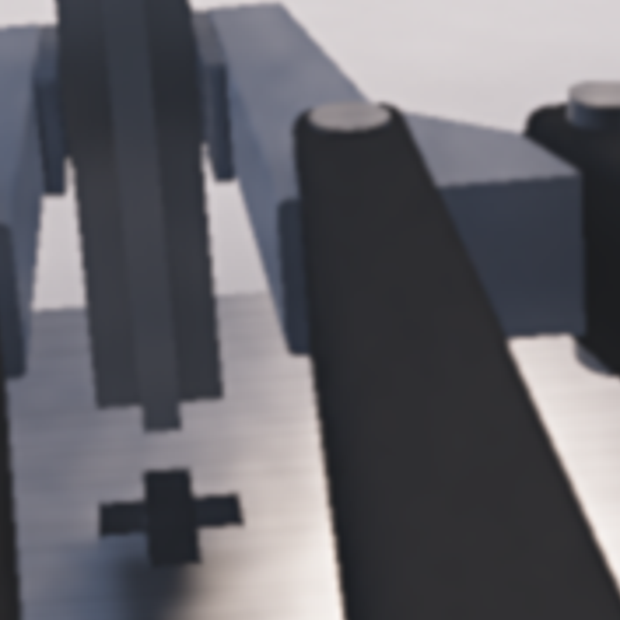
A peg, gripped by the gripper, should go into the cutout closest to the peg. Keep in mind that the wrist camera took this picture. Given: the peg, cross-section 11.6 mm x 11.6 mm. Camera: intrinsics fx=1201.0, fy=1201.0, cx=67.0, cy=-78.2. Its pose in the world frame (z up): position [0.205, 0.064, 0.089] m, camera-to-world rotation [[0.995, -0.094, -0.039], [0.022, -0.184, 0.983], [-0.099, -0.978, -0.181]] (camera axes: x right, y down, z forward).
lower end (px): (159, 393)
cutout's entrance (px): (170, 514)
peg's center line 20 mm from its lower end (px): (140, 188)
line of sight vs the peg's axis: 58°
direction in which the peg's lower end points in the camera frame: [0.10, 0.98, 0.18]
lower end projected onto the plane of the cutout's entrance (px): (167, 477)
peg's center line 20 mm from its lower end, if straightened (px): (140, 188)
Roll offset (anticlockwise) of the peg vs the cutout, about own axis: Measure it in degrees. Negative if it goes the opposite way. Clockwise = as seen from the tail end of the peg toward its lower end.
0
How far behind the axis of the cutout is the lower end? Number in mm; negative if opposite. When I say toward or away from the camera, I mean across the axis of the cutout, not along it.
+5
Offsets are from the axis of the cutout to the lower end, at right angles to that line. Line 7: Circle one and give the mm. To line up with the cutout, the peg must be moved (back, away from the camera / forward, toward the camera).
Forward, toward the camera, 5 mm
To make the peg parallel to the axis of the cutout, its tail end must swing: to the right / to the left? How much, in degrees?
0°
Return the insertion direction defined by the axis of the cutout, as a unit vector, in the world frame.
[0.00, 0.00, -1.00]
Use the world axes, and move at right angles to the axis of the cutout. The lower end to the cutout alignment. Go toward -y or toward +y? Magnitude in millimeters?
5 mm -y
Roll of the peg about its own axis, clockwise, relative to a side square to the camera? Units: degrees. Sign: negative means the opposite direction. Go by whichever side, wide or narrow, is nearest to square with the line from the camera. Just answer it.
0
